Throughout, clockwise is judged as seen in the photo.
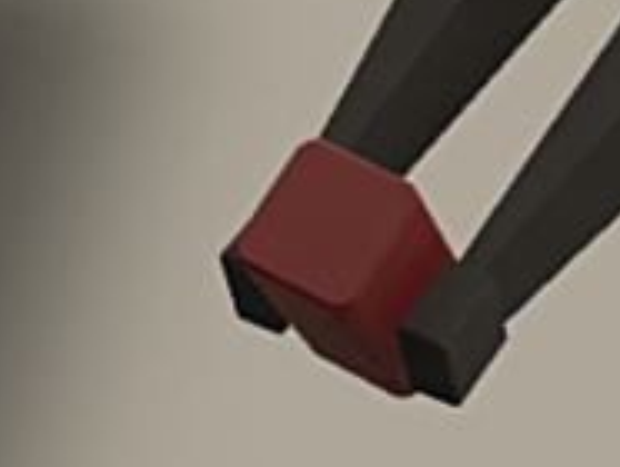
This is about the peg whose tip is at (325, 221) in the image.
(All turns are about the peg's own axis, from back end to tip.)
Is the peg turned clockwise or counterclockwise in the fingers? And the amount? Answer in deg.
Clockwise, 4°
